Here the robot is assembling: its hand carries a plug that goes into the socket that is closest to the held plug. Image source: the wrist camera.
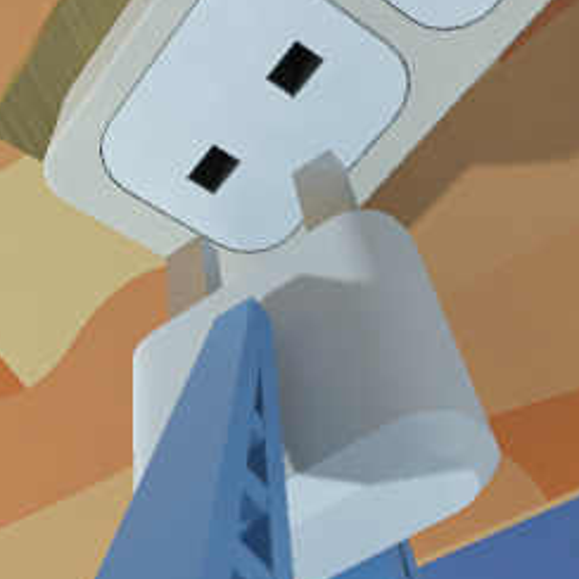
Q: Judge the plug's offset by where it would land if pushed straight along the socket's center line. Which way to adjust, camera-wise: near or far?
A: Near.

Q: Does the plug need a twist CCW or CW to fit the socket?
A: It needs a 17.7° twist CCW.

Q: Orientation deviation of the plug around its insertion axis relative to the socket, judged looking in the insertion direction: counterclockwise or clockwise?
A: clockwise

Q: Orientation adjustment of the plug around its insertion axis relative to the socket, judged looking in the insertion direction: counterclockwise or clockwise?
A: counterclockwise

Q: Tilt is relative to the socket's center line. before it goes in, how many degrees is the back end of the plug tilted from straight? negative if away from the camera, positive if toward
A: -3.4°

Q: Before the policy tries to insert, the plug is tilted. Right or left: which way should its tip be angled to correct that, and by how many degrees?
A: Right, 5.3 degrees
